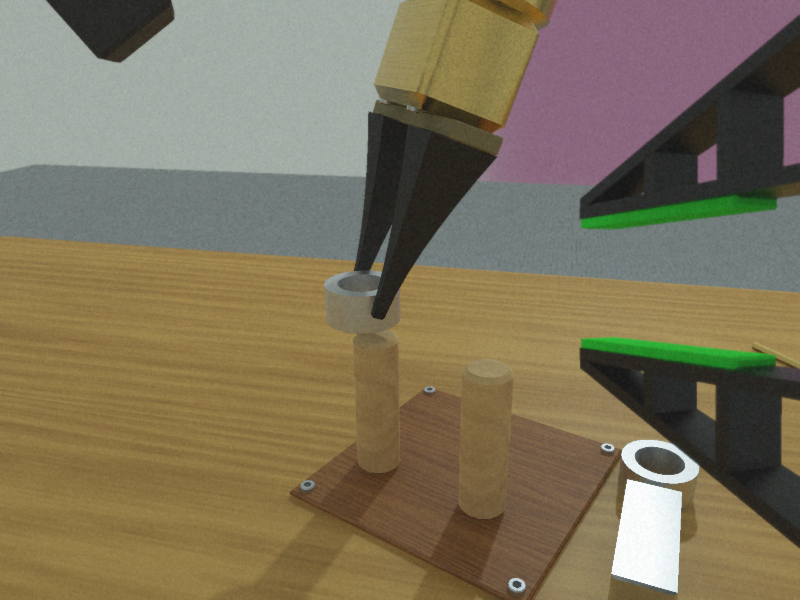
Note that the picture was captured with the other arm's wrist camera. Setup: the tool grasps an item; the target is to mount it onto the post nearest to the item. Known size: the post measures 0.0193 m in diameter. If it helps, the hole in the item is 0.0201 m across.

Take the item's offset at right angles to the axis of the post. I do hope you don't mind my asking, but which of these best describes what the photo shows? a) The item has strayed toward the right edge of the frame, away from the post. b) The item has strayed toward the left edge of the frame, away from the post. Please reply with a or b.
b

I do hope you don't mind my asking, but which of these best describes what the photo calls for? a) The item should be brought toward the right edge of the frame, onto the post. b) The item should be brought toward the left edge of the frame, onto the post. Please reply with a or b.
a
